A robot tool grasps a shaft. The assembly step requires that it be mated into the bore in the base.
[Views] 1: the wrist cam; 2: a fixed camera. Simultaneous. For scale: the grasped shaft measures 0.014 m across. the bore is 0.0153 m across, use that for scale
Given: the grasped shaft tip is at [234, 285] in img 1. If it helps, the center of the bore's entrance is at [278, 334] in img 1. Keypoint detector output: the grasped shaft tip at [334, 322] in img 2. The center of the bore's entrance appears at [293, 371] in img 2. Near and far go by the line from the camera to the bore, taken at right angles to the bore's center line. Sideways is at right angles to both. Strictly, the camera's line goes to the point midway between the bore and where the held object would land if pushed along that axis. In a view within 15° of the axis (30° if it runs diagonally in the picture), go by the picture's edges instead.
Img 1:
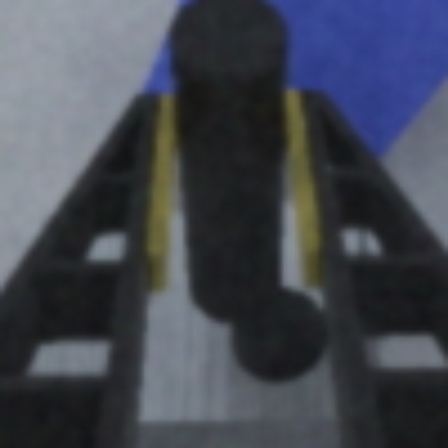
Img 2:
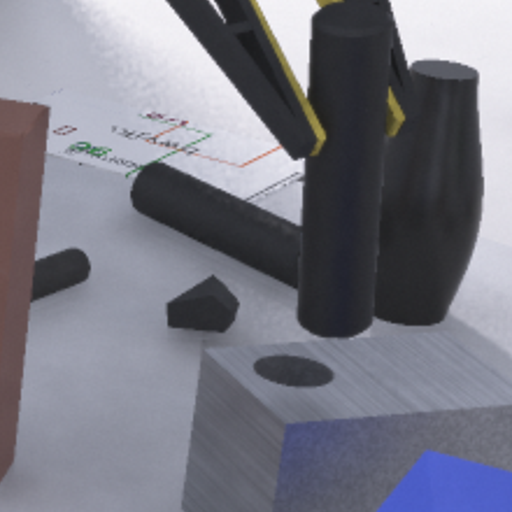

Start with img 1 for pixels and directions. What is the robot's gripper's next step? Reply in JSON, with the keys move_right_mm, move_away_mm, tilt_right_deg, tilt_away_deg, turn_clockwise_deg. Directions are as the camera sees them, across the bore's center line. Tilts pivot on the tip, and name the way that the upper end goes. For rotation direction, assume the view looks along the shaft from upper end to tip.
{"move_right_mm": 3.2, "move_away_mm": -5.3, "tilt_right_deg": -11, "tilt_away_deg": -1, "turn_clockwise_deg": 0}
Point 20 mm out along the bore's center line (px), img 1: [257, 283]
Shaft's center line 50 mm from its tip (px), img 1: [230, 88]
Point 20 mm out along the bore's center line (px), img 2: [308, 271]
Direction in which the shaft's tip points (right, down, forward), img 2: [0.05, 0.82, 0.57]
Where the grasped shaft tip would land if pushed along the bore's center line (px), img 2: [325, 376]
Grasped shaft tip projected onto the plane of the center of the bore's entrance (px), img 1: [247, 312]
